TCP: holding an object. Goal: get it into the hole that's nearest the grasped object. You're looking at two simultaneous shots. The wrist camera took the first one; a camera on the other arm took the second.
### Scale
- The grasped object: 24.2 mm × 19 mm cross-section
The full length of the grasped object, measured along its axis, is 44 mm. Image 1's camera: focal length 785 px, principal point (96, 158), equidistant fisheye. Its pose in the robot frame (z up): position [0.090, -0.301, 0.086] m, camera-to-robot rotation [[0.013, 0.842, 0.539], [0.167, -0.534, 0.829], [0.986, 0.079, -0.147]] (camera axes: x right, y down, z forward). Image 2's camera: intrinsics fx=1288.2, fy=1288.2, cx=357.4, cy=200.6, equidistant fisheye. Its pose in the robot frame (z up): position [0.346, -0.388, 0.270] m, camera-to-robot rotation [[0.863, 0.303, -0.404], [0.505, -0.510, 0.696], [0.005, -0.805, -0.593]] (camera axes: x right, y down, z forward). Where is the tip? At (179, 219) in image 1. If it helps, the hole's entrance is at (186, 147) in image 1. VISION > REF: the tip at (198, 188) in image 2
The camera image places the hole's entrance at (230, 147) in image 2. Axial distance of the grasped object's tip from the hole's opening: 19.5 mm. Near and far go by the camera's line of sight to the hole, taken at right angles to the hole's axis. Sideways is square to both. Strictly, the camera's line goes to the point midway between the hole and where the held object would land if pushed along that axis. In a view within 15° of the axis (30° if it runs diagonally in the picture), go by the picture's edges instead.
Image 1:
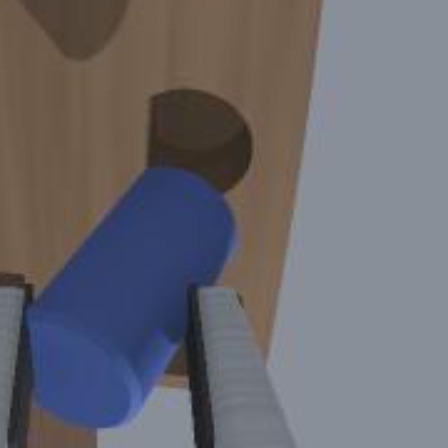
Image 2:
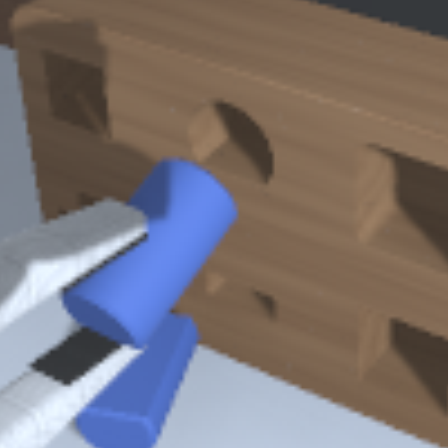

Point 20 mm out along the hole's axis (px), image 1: (179, 203)
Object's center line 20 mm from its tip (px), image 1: (134, 282)
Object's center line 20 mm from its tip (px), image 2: (154, 247)
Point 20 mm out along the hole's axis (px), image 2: (185, 185)
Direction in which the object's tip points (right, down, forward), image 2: [0.49, -0.73, 0.48]
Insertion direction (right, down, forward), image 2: [0.51, -0.51, 0.70]
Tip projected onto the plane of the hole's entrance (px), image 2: (242, 151)
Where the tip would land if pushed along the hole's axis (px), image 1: (186, 163)
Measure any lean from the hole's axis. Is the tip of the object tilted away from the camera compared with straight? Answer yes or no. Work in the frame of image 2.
no
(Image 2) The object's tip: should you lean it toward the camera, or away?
away
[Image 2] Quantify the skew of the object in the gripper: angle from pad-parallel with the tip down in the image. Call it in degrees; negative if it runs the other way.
-27
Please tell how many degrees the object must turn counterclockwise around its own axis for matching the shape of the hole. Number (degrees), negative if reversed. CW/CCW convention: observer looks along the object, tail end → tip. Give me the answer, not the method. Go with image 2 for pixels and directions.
0
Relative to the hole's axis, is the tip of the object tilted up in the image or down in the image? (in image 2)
Up
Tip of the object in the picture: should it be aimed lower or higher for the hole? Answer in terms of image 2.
lower
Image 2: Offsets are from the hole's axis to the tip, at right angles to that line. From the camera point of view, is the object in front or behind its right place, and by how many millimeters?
In front, 2.7 mm
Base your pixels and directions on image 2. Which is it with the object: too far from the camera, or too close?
Too close to the camera, 2.7 mm.
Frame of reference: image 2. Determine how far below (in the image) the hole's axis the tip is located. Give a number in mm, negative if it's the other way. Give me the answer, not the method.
2.8
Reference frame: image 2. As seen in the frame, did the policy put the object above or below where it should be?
Below
